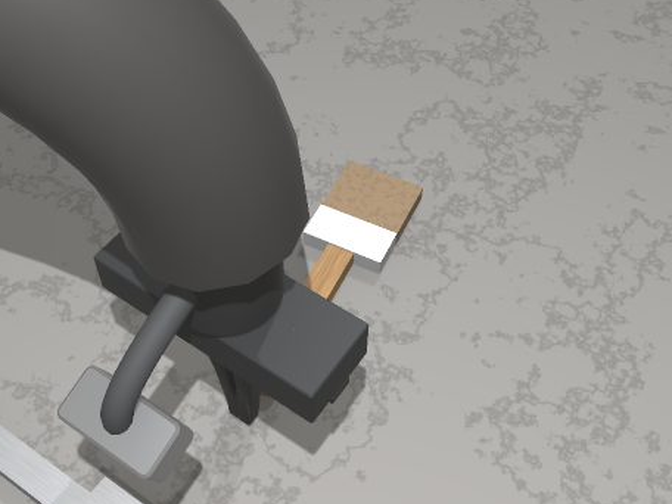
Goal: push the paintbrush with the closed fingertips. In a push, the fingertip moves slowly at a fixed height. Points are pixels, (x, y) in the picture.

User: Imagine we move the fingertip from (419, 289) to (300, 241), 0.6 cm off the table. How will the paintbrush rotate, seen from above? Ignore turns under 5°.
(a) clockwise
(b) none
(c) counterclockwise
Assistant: a
